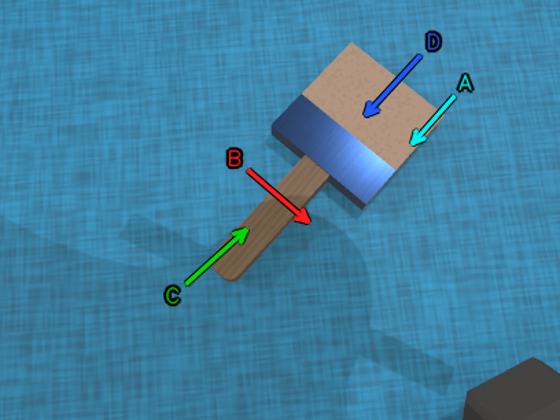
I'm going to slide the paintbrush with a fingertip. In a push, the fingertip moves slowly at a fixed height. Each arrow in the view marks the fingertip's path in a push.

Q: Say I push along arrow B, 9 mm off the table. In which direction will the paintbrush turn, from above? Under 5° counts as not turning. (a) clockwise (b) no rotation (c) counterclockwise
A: c
